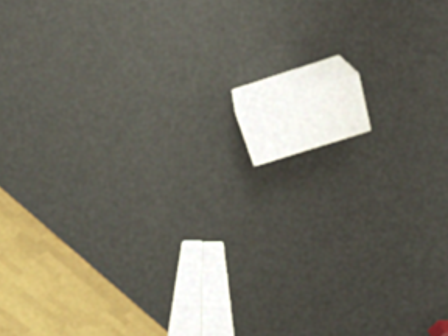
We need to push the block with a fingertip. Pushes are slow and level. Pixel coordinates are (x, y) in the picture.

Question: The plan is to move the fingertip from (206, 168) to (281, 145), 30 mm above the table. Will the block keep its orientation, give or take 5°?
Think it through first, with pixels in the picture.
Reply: In the picture, it goes mostly right.
The center of mass is at (297, 109). Projected to the push's height, it's at (300, 114).
The push's line passes below the center of mass.
Pushing right, below the center of mass, turns it counterclockwise.
Answer: No.
